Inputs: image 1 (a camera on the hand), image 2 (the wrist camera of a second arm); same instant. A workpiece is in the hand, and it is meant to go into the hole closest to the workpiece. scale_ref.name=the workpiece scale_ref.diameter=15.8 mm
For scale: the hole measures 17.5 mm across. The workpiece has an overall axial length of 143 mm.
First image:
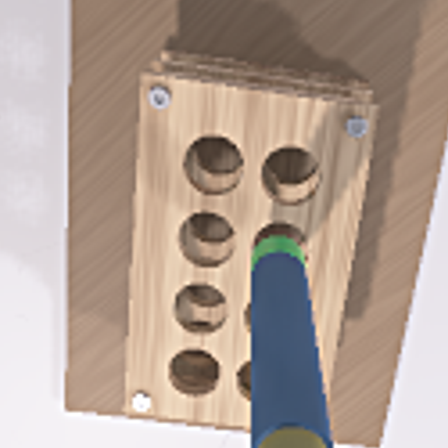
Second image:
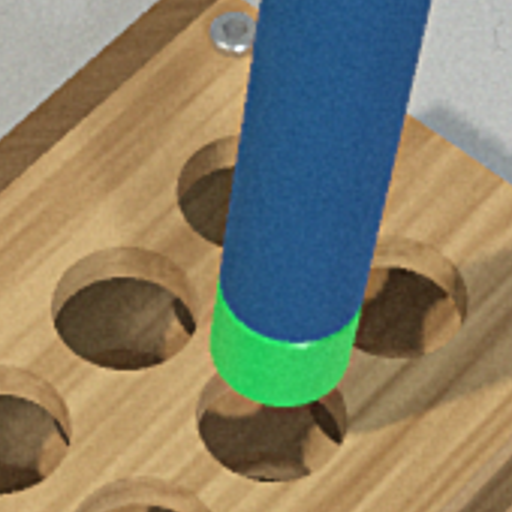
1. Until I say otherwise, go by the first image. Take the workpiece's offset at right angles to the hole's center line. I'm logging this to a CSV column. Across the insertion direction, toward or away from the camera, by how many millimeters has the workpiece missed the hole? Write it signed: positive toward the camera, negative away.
1.0
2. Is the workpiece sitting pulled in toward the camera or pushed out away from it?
Pulled in toward the camera, 1.0 mm.
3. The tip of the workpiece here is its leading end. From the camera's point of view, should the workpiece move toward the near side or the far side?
Toward the far side.
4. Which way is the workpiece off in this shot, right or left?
It's off to the left.
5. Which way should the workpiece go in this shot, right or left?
It should go right.
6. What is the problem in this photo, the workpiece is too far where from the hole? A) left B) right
A
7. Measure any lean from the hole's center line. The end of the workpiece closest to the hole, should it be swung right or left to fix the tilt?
It should be swung right.
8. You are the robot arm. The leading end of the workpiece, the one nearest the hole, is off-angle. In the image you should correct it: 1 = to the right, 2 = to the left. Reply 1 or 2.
1
